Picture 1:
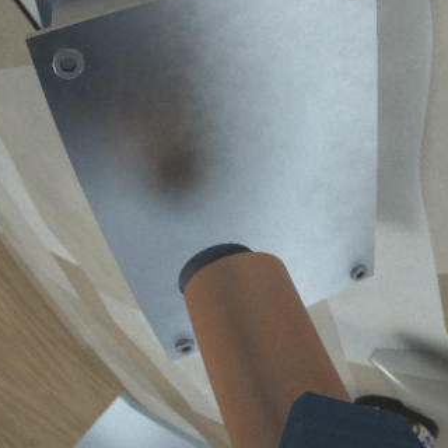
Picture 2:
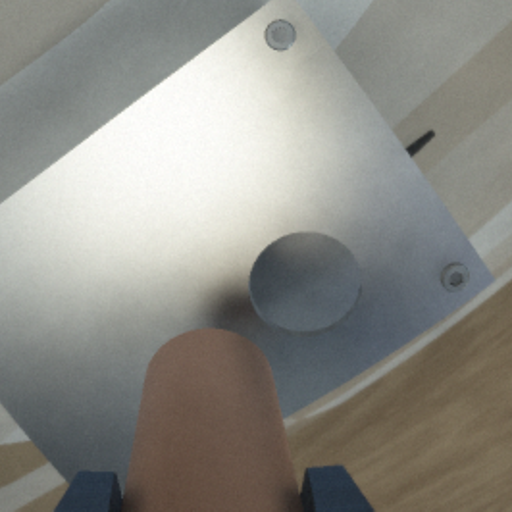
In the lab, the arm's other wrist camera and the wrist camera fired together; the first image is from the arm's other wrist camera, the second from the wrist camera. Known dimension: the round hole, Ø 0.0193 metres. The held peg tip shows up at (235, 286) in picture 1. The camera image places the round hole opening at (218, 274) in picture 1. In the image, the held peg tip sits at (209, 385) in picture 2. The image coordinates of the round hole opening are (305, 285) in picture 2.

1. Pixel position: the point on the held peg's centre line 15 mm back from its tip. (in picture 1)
(264, 358)
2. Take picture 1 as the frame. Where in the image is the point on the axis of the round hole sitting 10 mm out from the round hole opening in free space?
(234, 306)
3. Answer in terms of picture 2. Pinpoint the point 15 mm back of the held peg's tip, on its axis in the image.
(210, 437)
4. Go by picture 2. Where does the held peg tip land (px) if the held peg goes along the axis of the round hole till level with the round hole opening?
(222, 336)
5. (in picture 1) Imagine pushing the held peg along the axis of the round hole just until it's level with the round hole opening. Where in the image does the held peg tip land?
(204, 222)
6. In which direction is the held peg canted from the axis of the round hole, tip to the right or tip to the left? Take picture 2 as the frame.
left
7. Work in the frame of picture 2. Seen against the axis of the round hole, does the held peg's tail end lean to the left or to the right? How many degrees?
7.9 degrees right
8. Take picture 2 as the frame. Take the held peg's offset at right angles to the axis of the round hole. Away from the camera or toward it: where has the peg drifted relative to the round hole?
Away from it
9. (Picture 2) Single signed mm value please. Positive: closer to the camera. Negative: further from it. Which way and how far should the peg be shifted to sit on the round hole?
11.3
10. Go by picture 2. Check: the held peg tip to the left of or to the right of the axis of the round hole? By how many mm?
12.8 mm left
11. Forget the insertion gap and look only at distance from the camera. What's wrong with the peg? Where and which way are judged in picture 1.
Too close to the camera.
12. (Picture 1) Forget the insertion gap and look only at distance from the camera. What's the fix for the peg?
Move it away from the camera.
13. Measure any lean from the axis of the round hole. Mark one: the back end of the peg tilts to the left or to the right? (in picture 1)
left
